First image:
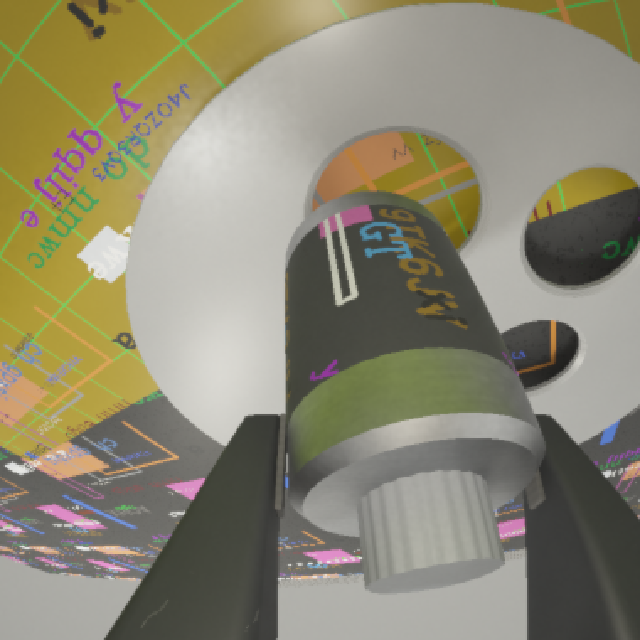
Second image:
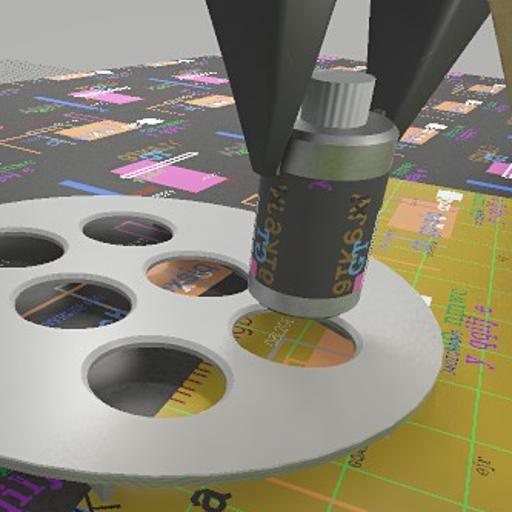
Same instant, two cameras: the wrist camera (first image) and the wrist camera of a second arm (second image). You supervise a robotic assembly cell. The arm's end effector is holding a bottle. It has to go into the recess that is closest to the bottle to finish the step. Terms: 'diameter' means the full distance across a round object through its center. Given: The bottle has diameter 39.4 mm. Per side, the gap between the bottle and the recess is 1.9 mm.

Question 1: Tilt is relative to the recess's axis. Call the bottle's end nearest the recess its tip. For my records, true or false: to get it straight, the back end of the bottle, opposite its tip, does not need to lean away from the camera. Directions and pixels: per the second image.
False
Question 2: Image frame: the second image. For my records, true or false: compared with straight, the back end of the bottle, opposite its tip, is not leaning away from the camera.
True
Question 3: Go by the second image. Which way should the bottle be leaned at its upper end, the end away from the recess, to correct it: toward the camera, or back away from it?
Back away from it
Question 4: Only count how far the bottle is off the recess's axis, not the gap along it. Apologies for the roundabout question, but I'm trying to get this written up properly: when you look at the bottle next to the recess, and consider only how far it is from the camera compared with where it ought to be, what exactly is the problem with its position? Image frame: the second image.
It's too far from the camera
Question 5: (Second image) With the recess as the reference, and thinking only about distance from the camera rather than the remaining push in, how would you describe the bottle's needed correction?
Closer to the camera
